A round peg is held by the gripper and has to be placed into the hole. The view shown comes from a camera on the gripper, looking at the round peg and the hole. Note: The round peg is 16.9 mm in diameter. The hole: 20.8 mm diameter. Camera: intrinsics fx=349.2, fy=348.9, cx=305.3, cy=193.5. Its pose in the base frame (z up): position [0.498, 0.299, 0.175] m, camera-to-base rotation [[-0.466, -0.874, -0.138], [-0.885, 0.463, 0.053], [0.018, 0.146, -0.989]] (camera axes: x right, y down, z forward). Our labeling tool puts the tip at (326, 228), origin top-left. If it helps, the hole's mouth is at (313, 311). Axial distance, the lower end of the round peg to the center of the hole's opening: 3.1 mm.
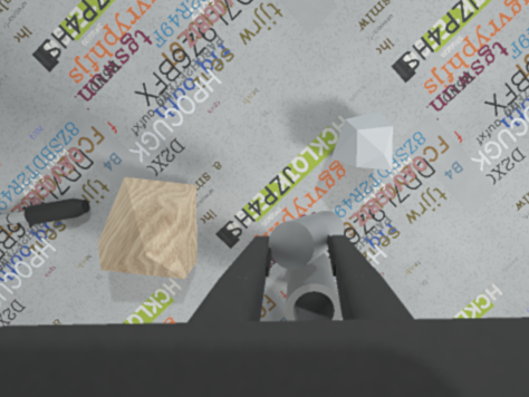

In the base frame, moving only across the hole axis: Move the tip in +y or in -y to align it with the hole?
+y

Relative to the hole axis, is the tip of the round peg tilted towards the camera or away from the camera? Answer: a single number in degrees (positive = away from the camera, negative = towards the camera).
10
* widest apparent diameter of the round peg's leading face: 36 px
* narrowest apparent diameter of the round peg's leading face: 34 px

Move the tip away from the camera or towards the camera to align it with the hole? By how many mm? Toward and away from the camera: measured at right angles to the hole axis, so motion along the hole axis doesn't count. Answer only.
away, 41.5 mm

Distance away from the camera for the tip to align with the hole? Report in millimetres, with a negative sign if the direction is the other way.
41.5

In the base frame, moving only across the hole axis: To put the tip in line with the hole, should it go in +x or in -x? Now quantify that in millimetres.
-x, 35.3 mm

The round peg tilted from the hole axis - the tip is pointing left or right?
right
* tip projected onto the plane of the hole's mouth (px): (325, 226)
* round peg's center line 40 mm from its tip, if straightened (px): (334, 255)

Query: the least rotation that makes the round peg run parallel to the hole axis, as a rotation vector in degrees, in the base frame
[15, -15, 0]
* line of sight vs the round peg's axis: 17 deg

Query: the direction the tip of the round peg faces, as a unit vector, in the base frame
[-0.25, -0.25, -0.94]
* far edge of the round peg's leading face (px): (328, 246)

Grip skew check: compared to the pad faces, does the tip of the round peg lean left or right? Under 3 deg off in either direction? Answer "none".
right
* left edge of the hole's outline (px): (293, 314)
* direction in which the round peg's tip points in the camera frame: [0.32, -0.03, 0.95]
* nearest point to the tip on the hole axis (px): (314, 314)
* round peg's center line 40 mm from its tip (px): (297, 242)
